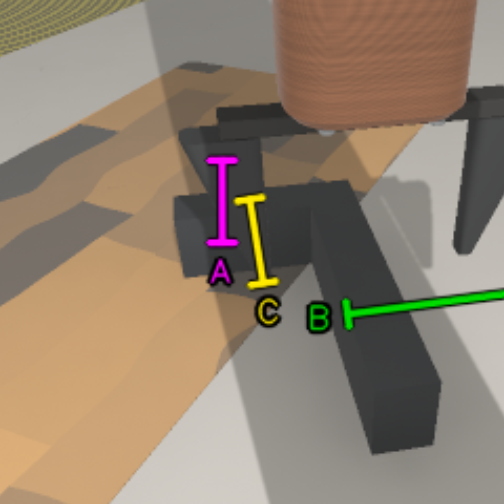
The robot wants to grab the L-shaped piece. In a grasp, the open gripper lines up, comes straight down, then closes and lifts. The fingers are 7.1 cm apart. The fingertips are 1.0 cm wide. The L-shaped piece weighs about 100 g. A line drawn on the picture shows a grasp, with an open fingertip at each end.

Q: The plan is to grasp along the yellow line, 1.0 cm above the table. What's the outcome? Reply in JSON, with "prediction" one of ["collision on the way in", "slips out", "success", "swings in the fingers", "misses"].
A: {"prediction": "success"}
